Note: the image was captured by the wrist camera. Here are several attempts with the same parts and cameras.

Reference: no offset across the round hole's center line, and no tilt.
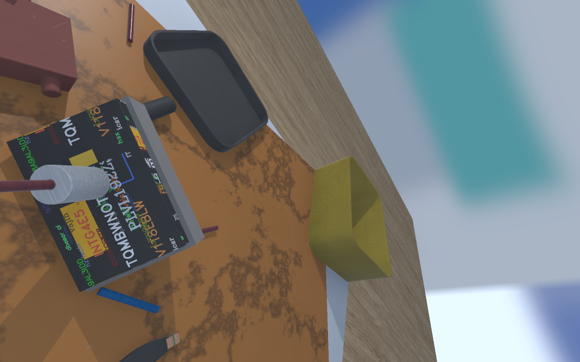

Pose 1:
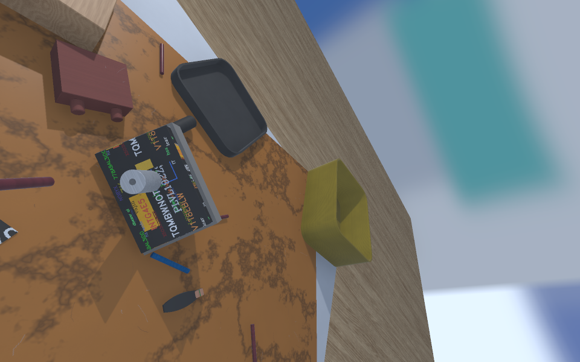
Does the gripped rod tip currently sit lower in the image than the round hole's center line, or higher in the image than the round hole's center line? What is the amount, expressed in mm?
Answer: Higher, 1.6 mm
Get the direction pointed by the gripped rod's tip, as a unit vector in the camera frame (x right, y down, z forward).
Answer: [-0.08, -0.06, 1.00]
